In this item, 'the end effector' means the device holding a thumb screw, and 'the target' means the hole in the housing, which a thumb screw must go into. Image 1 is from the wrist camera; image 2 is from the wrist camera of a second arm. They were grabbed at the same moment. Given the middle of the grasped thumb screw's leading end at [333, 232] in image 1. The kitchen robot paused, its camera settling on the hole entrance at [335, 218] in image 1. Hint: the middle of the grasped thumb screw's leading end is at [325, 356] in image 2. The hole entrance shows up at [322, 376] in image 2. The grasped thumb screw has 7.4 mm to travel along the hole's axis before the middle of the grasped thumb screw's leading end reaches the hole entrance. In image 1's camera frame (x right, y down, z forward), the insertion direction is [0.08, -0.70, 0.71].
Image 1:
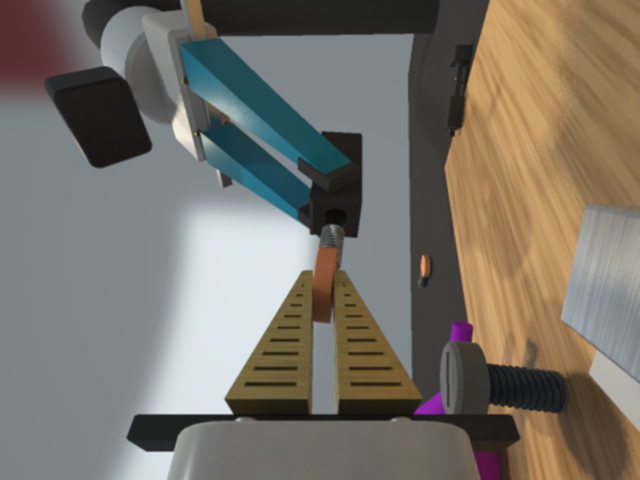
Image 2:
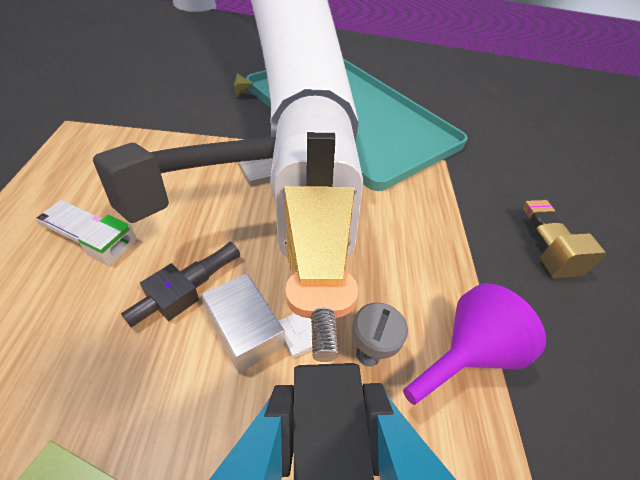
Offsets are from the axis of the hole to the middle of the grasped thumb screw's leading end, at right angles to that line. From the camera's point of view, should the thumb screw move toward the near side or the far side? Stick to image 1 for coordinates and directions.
Toward the near side.
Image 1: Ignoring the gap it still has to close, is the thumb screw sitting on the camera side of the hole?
No
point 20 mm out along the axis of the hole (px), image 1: [332, 251]
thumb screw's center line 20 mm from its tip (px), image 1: [327, 267]
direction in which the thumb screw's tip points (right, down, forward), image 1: [0.12, -0.70, 0.70]
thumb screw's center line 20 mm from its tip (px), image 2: [322, 310]
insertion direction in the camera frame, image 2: [0.05, 0.71, -0.70]
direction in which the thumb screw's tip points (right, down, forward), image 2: [0.04, 0.74, -0.67]
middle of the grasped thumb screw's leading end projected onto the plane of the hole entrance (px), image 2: [326, 376]
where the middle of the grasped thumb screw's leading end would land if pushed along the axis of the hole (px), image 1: [334, 221]
